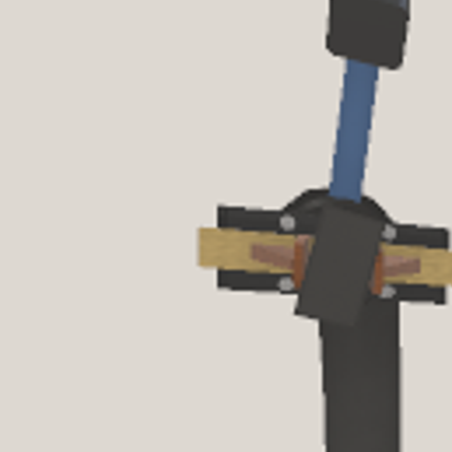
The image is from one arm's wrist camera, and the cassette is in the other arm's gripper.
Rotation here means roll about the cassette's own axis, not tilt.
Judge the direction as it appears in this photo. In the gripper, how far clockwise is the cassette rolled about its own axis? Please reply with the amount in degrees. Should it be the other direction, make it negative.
13
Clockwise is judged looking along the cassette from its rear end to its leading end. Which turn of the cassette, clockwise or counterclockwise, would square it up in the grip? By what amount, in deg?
Clockwise, 13 degrees
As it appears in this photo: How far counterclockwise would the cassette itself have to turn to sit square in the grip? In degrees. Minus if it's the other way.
13
